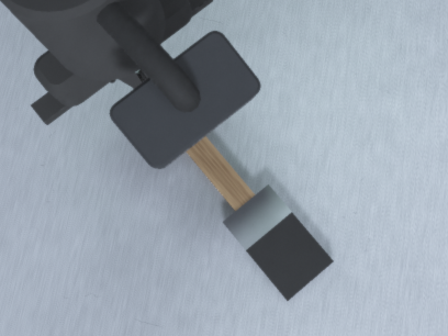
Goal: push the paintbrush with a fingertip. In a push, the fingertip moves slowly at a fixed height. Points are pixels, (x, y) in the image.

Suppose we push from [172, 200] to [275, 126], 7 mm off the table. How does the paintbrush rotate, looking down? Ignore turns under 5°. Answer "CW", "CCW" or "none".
CW
